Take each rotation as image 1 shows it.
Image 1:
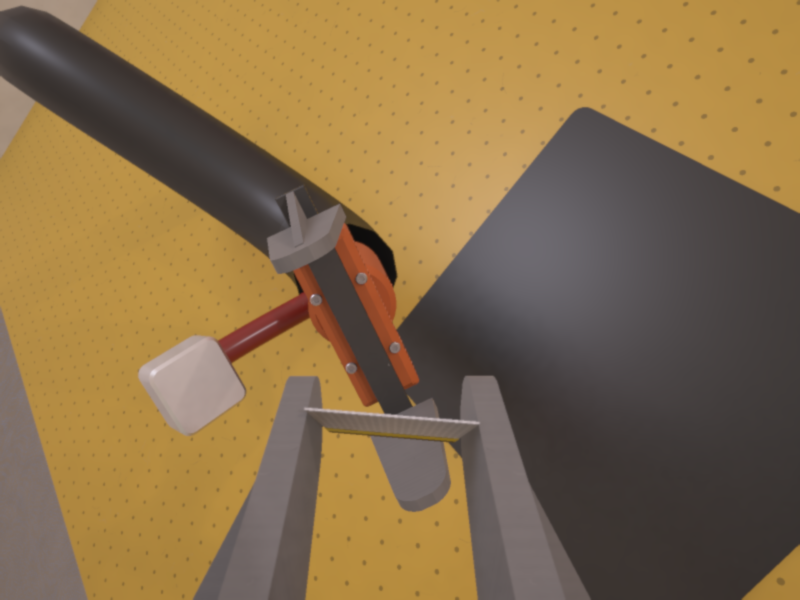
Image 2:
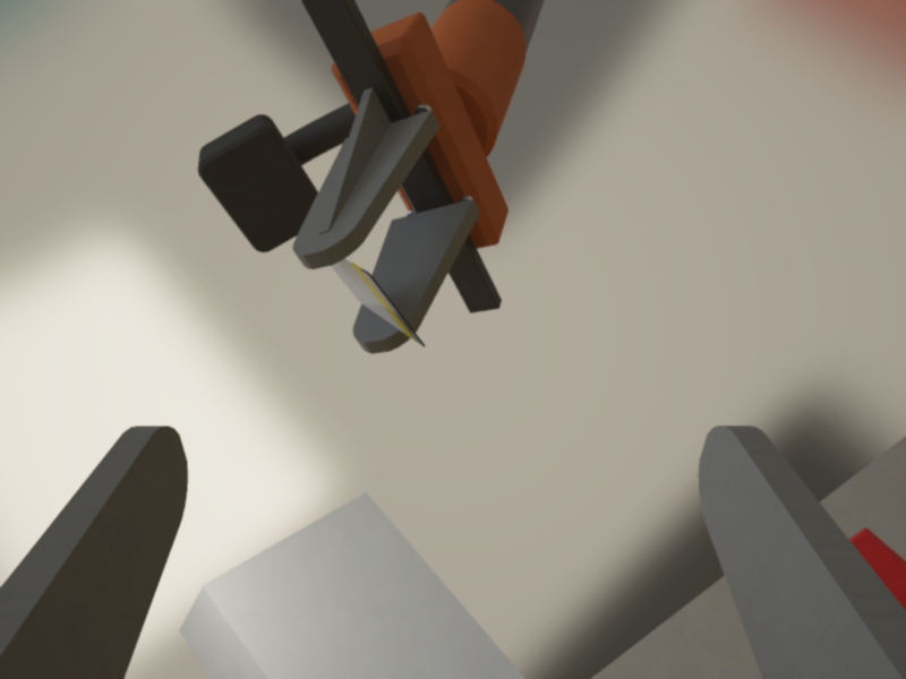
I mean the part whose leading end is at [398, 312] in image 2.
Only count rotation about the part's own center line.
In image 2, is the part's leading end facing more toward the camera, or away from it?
toward
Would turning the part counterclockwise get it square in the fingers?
yes
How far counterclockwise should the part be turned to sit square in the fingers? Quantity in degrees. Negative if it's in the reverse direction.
5
